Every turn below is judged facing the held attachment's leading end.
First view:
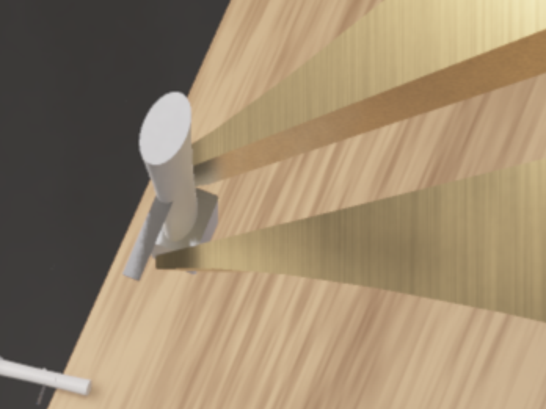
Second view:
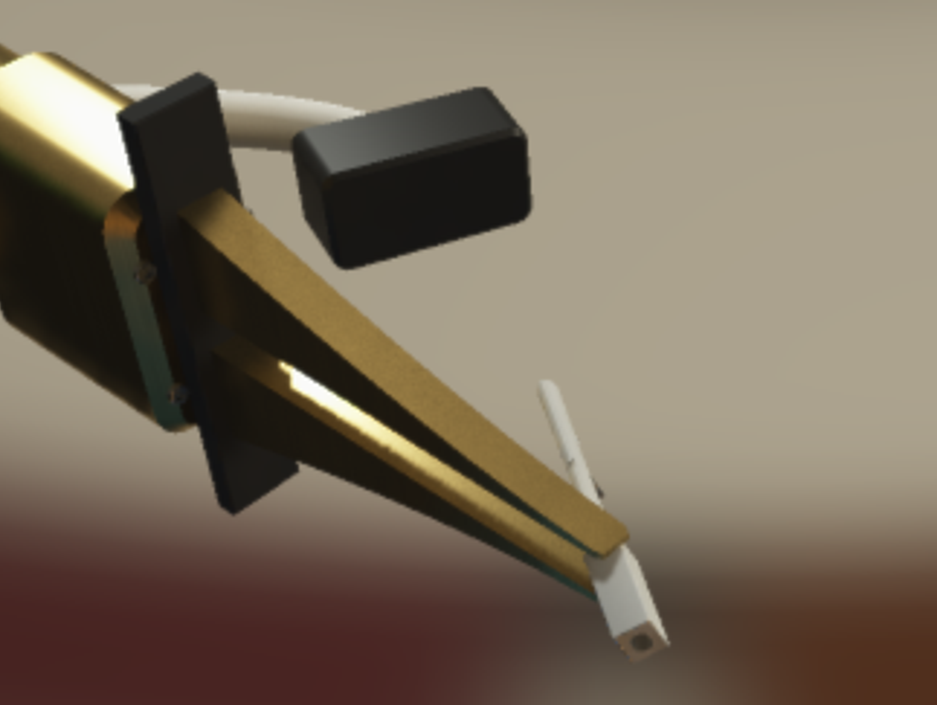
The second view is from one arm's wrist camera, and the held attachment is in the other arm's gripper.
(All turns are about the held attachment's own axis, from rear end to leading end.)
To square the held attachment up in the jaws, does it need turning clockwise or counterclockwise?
clockwise
